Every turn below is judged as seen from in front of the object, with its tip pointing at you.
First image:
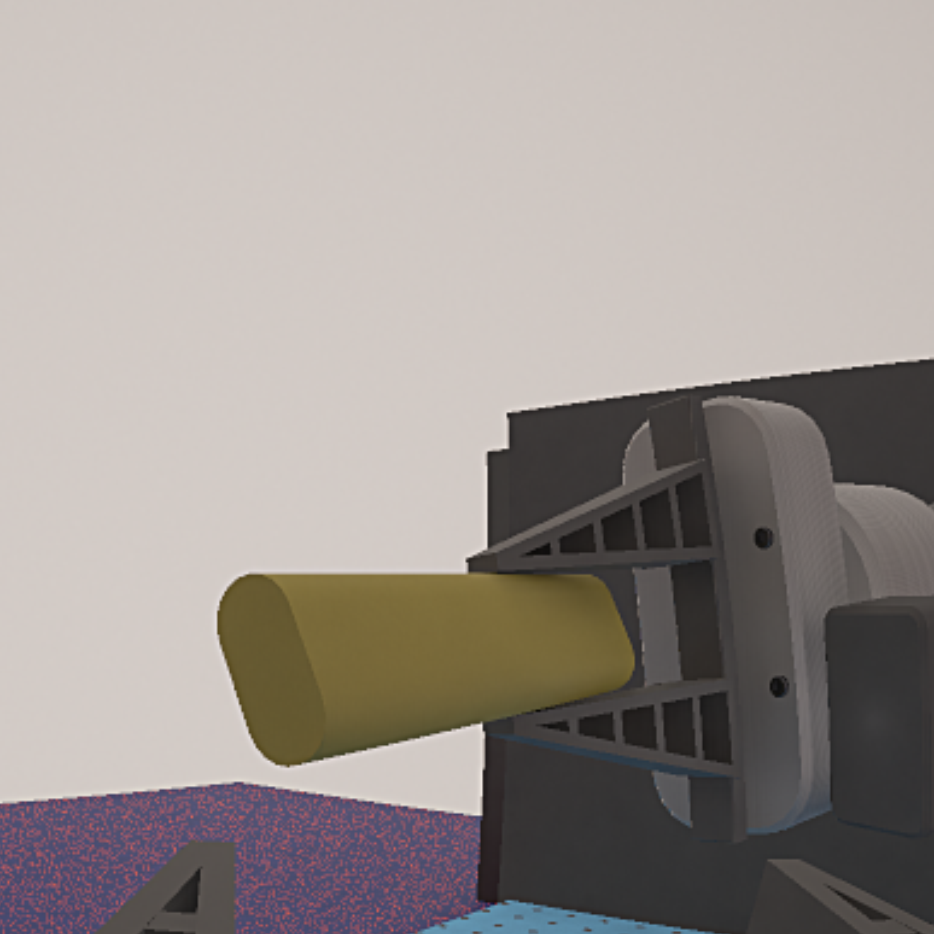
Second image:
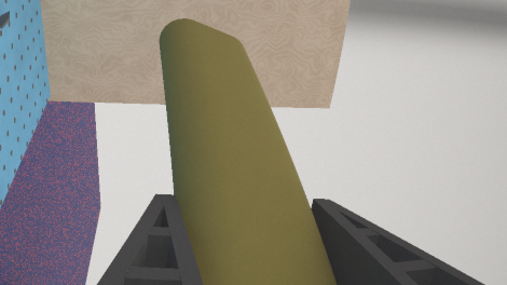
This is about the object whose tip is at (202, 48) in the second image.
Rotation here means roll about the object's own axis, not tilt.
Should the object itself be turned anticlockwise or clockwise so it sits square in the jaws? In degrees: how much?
clockwise, 18 deg

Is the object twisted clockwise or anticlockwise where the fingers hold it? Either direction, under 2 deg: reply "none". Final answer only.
anticlockwise
